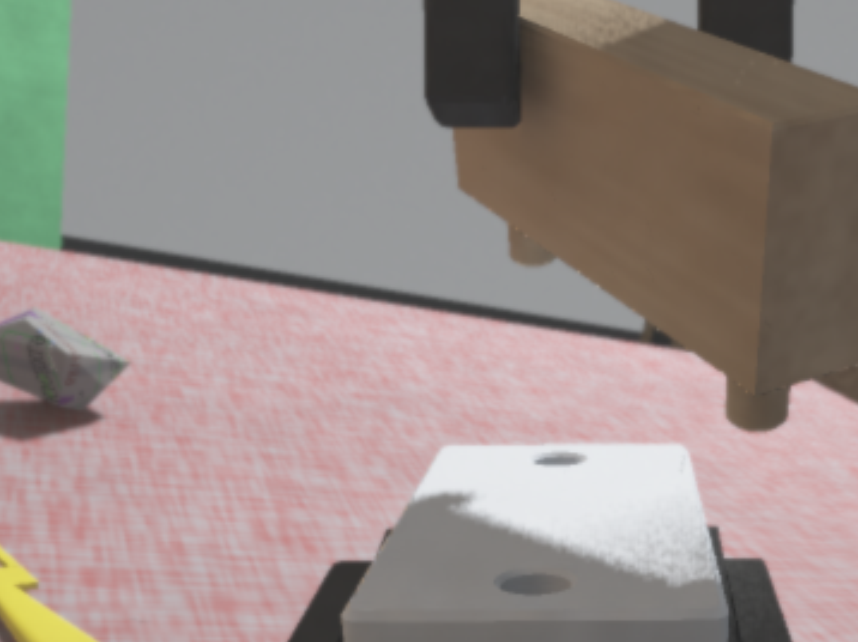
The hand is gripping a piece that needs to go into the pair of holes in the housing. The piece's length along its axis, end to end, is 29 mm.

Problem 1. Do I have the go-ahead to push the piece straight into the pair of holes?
Not yet. Tilt the piece's rear end 17° away from the camera, pivoting on its leading end. Twist it 30° clockwise, as seen from its rear end. Shift the piece 9 mm left and 5 mm towards the camera. Then slide it straight in.
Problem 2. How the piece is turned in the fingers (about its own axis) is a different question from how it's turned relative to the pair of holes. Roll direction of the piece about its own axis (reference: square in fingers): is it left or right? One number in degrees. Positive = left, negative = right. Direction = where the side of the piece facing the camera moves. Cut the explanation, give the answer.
-30
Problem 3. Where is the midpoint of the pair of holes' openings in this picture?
(548, 509)
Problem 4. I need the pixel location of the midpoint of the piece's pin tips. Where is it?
(631, 329)
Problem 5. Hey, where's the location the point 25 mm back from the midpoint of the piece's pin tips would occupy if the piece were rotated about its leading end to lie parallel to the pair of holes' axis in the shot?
(631, 70)
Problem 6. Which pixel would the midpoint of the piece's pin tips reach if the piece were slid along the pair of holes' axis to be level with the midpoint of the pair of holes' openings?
(631, 496)
